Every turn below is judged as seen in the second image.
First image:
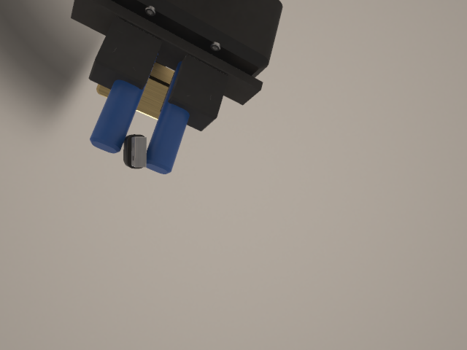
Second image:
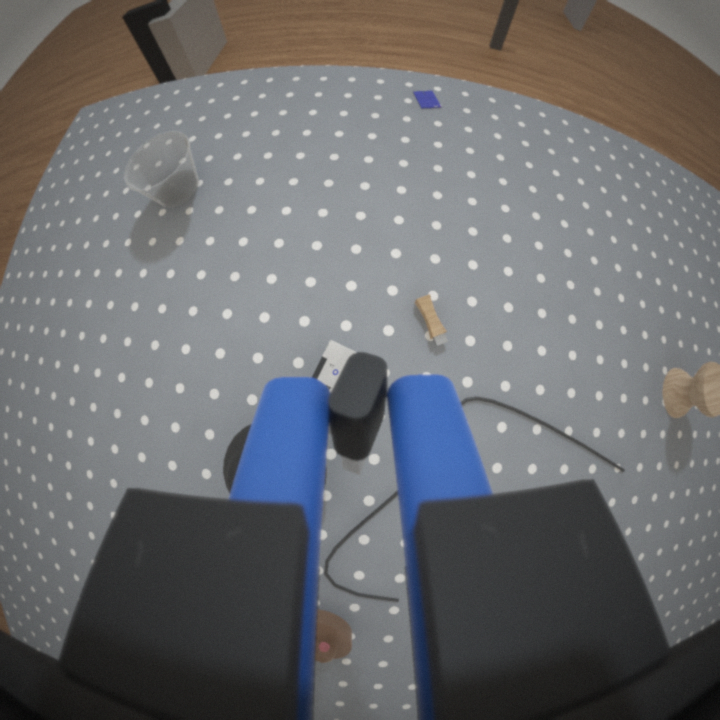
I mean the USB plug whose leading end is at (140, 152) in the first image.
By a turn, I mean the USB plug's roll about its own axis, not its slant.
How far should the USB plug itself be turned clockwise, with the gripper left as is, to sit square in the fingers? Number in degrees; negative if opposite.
-22
